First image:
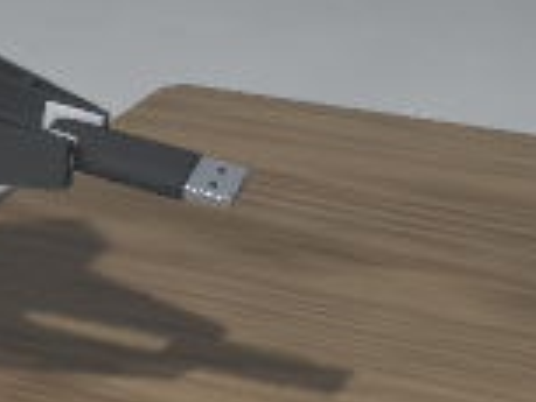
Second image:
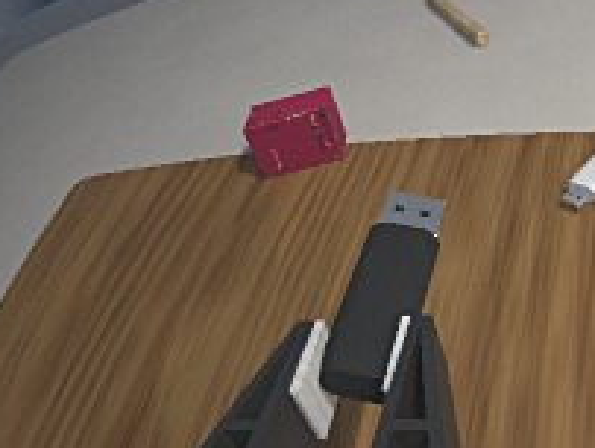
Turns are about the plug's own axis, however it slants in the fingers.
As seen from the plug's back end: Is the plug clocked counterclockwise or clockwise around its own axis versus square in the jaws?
Clockwise
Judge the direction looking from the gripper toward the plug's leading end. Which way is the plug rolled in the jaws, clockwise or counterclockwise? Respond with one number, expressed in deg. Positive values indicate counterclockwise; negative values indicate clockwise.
-19
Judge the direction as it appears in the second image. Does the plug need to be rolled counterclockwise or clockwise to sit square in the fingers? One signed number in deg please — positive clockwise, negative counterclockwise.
-19
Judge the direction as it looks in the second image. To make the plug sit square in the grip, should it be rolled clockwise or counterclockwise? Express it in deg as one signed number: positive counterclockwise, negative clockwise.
19
